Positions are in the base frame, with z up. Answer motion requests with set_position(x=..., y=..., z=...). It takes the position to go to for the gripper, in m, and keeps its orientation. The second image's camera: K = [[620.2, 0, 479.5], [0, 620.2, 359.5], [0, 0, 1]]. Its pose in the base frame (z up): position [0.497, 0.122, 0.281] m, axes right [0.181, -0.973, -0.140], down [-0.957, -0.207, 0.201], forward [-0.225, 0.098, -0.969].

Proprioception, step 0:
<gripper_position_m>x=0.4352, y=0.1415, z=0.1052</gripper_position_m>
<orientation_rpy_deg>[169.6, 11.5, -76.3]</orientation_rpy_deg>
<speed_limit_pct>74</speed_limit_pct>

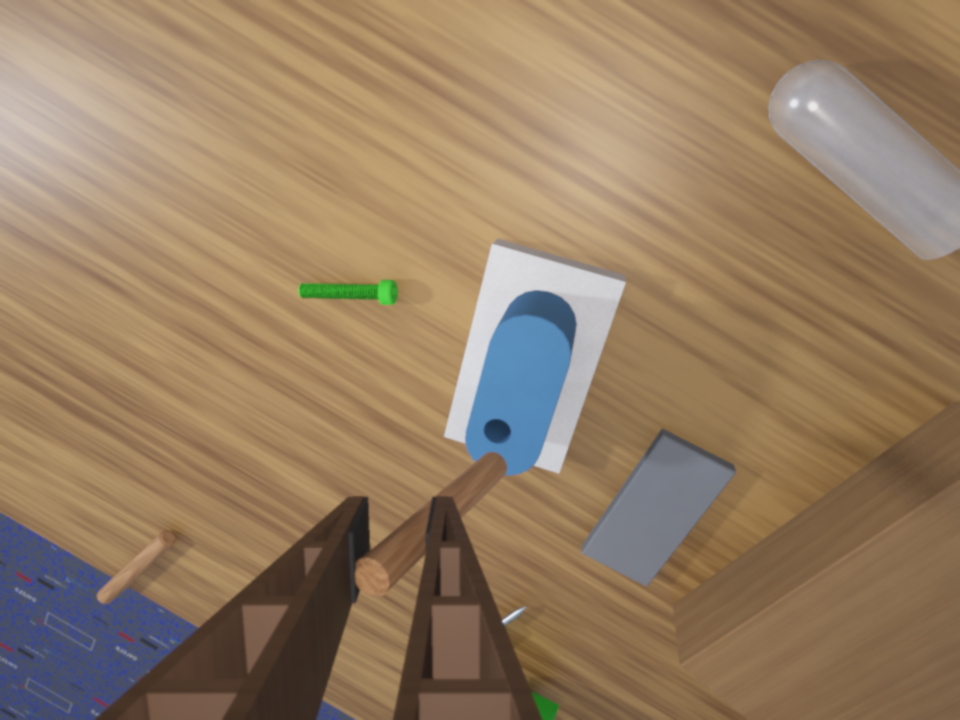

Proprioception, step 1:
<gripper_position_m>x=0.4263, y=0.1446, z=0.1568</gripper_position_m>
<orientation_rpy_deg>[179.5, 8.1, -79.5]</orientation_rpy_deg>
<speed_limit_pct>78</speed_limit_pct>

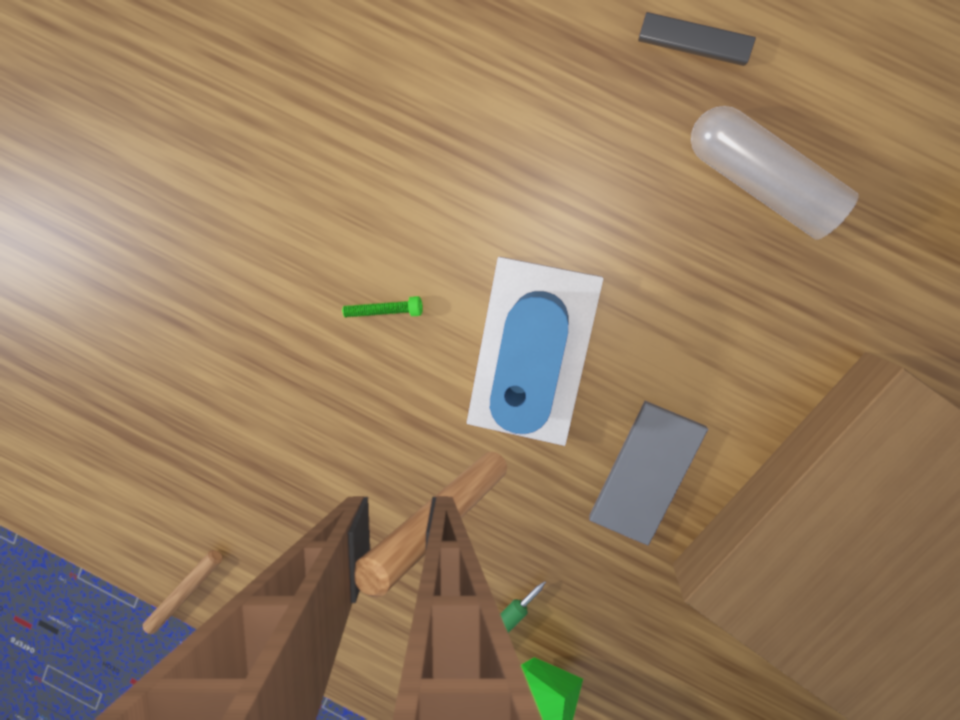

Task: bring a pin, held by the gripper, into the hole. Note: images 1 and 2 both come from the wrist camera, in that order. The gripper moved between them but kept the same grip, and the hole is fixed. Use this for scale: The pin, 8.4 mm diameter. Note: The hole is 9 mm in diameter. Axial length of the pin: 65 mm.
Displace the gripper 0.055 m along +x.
set_position(x=0.4813, y=0.1446, z=0.1568)

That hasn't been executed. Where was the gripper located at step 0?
x=0.4352, y=0.1415, z=0.1052
